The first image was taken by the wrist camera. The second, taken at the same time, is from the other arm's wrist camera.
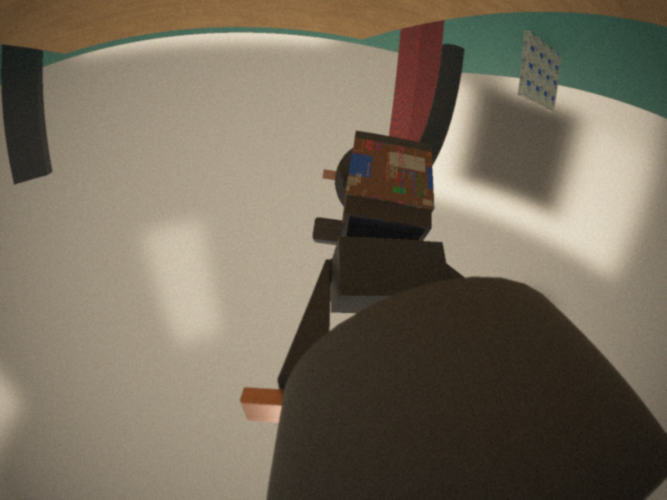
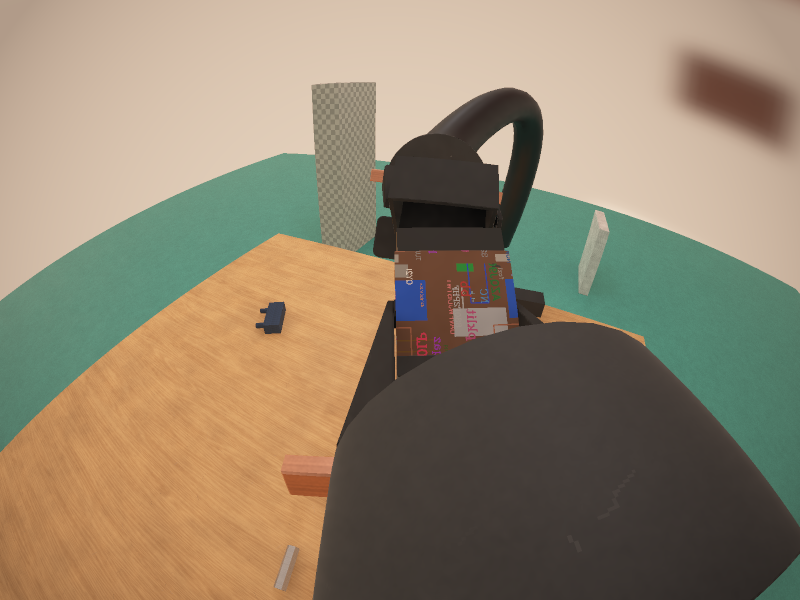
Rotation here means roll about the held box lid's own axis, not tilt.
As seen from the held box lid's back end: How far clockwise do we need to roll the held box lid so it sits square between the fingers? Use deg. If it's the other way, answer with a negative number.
-8
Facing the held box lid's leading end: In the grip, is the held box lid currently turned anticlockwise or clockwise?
anticlockwise
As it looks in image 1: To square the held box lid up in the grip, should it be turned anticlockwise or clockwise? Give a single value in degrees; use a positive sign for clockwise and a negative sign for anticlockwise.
-8
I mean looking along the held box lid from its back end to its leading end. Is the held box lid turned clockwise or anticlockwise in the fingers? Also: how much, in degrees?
clockwise, 8°
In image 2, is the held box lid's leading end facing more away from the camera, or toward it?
toward
